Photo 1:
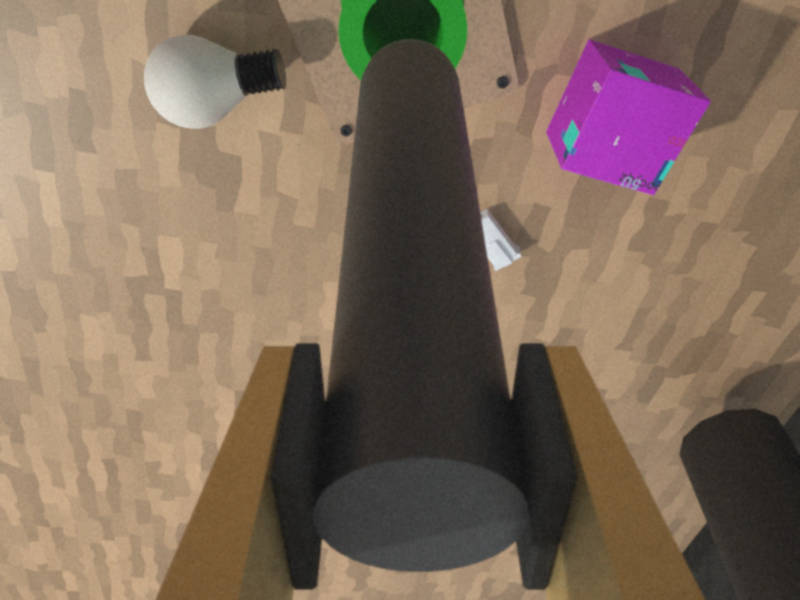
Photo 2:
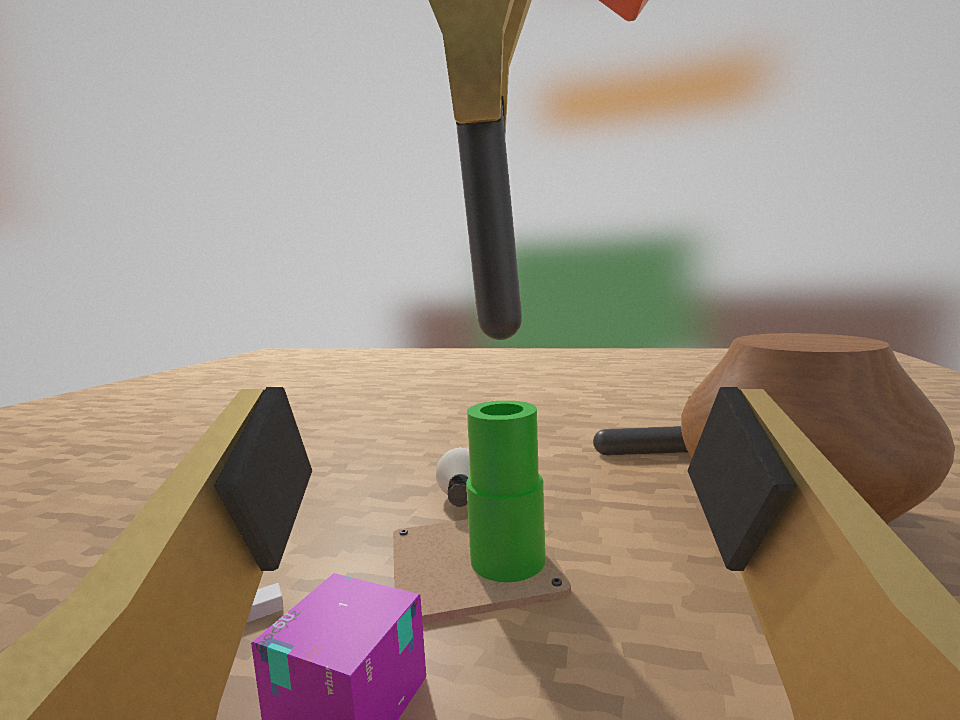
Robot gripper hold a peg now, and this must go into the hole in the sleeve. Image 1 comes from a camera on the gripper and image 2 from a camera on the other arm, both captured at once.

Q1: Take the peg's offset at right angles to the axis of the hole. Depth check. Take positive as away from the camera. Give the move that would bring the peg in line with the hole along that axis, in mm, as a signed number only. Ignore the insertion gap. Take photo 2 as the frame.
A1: +1.3
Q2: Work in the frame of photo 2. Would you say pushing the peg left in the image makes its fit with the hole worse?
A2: No
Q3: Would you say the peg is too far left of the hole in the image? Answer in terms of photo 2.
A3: No
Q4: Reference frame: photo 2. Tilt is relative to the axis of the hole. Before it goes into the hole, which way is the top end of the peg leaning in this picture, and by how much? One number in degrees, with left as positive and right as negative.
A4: 3°
